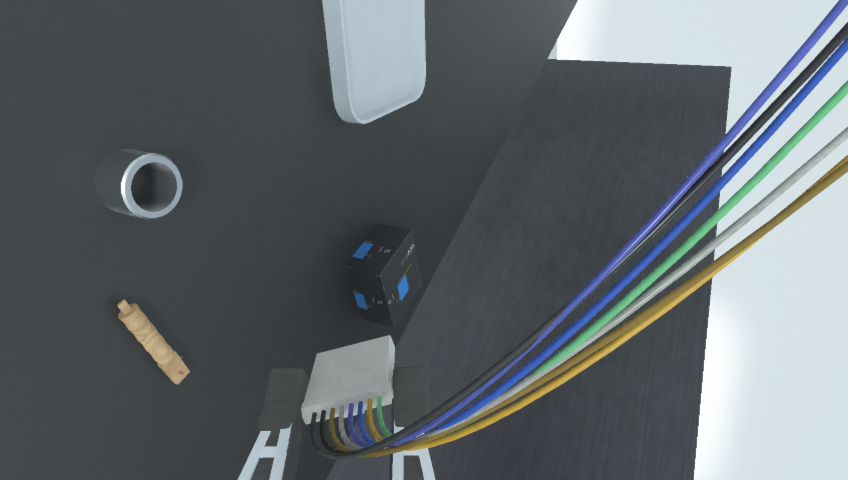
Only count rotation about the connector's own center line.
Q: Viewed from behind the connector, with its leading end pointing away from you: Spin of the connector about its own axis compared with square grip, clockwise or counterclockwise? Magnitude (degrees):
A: counterclockwise, 16°
